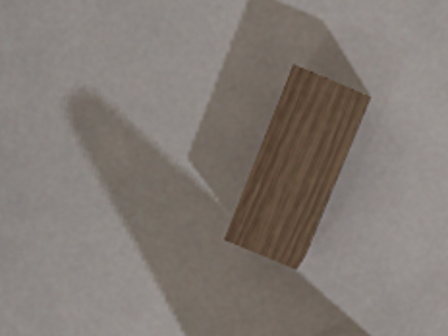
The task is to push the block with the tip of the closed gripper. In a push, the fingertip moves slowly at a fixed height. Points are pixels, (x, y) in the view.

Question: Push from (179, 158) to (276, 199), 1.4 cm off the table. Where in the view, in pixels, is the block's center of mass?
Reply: (300, 165)

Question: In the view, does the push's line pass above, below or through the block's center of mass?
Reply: Below it

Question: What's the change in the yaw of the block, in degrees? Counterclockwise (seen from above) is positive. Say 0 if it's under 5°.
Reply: 26
